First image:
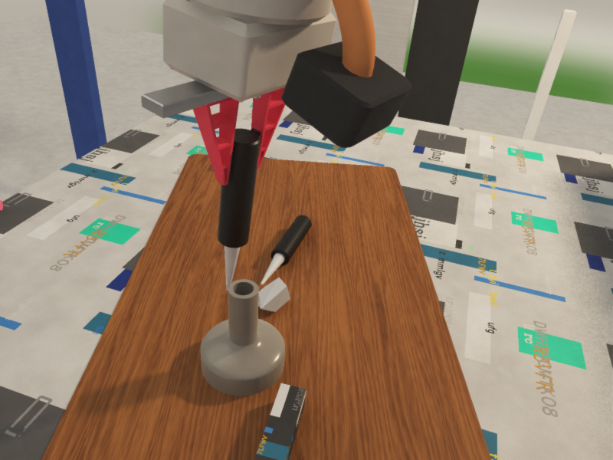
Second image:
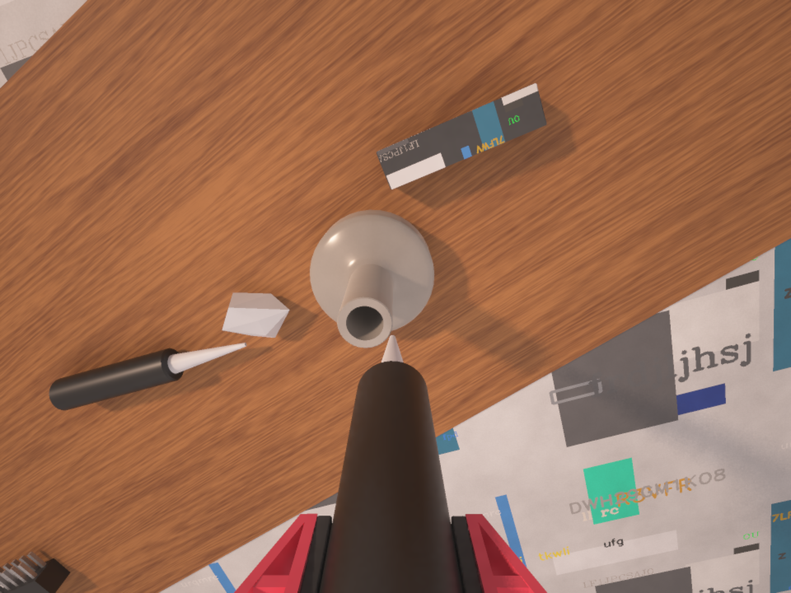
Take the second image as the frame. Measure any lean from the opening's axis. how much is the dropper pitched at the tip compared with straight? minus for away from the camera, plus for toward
-7°
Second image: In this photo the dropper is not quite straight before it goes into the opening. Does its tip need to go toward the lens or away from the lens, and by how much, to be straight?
Toward the lens, 7°
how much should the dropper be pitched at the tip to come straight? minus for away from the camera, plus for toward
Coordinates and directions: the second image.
+7°
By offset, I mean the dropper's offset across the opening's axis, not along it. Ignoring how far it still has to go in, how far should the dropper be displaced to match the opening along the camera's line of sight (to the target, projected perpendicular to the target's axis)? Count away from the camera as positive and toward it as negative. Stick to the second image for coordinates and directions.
-3.5 mm
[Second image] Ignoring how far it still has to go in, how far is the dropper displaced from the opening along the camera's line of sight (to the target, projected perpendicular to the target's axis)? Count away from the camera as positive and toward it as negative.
+3.5 mm
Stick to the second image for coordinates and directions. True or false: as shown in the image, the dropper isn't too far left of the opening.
True
